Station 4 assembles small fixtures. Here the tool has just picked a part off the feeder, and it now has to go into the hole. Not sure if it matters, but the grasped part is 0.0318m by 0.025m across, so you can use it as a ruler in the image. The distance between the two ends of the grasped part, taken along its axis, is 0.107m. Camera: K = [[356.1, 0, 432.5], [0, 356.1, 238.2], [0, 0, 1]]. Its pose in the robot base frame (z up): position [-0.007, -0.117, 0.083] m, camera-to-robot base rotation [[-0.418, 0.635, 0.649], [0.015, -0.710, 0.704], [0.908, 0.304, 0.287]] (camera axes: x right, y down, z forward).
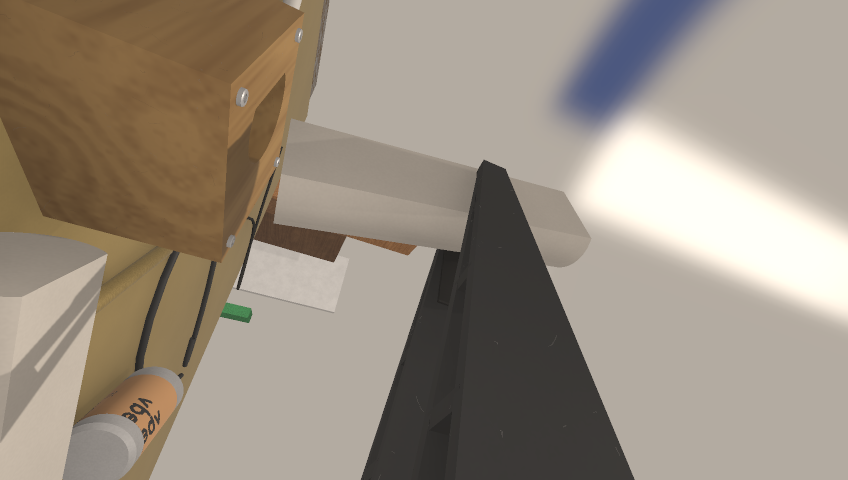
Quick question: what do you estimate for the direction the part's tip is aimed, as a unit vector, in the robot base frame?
[0.02, -0.19, -0.98]
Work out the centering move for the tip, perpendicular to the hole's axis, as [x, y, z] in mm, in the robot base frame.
[-1.1, 21.6, 0.0]
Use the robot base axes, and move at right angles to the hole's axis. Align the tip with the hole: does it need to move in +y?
yes
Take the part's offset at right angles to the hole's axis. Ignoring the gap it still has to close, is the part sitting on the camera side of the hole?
Yes
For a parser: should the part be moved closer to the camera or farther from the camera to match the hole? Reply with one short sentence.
It should be moved farther from the camera.
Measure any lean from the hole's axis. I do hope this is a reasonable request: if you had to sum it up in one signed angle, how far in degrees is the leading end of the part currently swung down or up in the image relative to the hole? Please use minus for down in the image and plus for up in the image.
-7°
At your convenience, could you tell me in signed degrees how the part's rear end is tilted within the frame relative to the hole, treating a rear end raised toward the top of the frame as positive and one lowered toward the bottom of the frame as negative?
+7°
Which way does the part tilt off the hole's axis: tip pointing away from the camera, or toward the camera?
toward
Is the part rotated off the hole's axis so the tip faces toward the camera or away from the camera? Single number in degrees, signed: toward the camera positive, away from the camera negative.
8
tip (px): [282, 169]
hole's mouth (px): [268, 115]
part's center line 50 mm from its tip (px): [437, 202]
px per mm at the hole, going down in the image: 3.1
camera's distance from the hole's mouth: 13.2 cm
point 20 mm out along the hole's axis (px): [329, 139]
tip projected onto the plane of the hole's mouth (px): [241, 154]
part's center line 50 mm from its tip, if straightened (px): [438, 223]
